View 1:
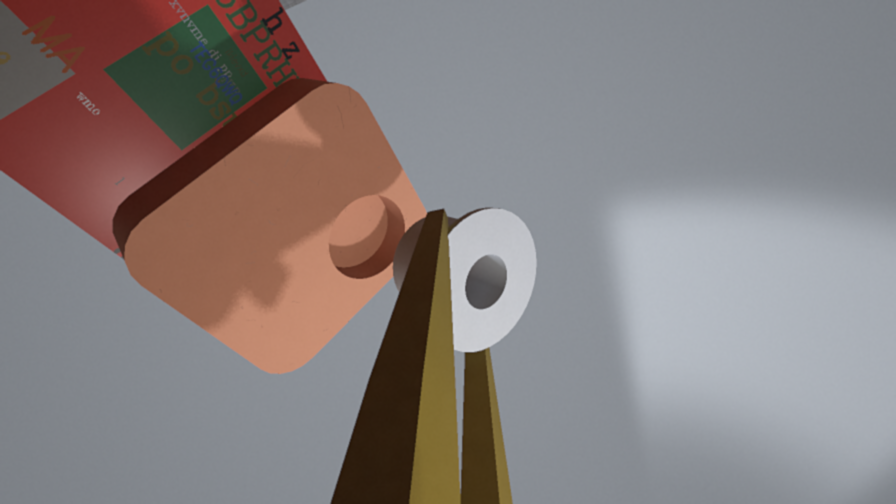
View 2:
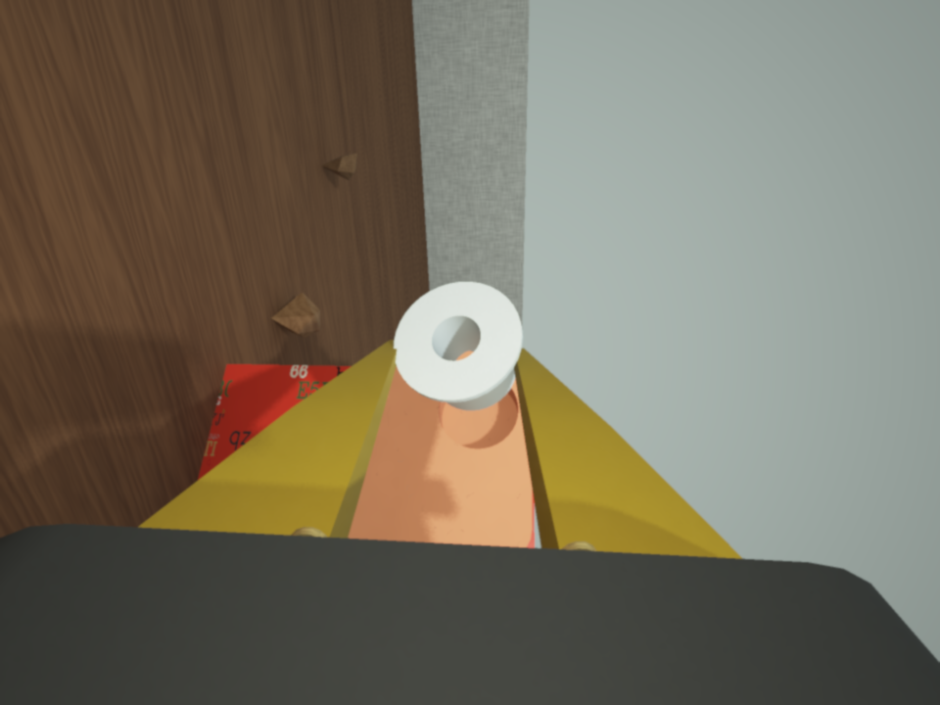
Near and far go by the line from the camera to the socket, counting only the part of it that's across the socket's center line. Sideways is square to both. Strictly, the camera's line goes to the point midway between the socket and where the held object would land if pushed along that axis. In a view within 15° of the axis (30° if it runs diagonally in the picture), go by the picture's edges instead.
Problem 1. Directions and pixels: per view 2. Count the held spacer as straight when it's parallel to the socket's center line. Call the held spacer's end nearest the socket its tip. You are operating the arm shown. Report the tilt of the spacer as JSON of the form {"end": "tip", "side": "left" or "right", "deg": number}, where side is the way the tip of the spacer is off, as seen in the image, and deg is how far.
{"end": "tip", "side": "right", "deg": 9}
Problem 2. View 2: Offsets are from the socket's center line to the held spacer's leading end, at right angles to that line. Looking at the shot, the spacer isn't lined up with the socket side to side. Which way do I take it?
Left
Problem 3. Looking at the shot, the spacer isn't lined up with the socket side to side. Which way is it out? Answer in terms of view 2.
Right
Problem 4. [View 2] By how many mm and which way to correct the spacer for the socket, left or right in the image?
1.1 mm left
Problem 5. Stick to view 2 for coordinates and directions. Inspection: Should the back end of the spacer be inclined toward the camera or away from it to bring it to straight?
The back end should be inclined 4° toward the camera.
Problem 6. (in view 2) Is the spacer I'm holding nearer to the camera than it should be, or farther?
It's farther than it should be.
